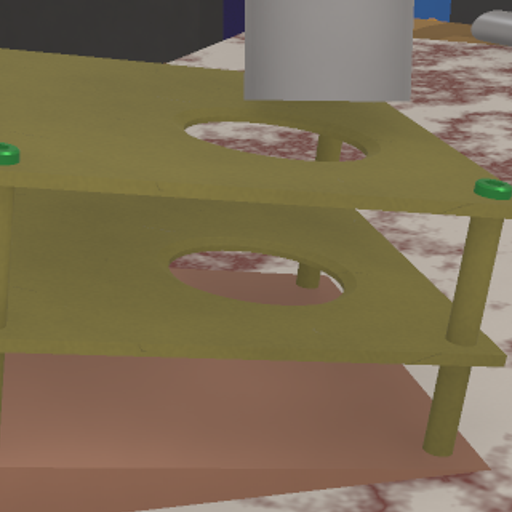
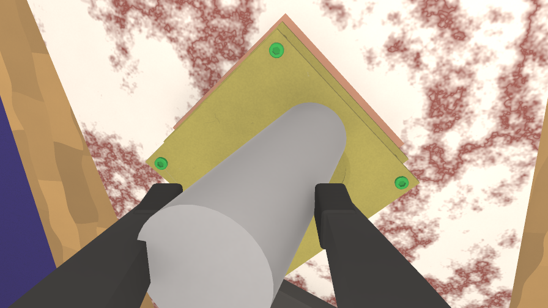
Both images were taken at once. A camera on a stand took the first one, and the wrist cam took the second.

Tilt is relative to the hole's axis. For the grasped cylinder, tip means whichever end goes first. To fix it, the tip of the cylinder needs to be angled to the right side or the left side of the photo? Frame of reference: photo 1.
It needs to be angled to the left side.

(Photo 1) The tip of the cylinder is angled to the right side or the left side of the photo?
It is angled to the right side.

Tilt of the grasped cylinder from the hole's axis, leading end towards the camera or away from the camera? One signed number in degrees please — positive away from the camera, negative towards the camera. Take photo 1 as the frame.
-11

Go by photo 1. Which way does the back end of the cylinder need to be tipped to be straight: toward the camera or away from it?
The back end needs to be tipped toward the camera.

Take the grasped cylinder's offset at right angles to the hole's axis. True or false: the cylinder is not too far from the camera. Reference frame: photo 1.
False

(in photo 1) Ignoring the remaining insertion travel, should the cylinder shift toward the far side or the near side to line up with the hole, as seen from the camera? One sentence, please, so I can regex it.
It should shift toward the near side.
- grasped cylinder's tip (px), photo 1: (327, 100)
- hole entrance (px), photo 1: (277, 132)
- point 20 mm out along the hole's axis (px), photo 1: (294, 8)
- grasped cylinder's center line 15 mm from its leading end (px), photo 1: (328, 11)
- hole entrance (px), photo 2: (310, 171)
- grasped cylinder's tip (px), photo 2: (310, 137)
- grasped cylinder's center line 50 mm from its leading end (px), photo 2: (275, 181)
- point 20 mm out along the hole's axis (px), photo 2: (309, 194)
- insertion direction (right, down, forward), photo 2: [0.10, -0.42, 0.90]
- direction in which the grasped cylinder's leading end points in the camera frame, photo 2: [0.30, -0.30, 0.91]
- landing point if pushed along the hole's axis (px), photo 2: (311, 134)
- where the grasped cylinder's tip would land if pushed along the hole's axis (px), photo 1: (323, 120)
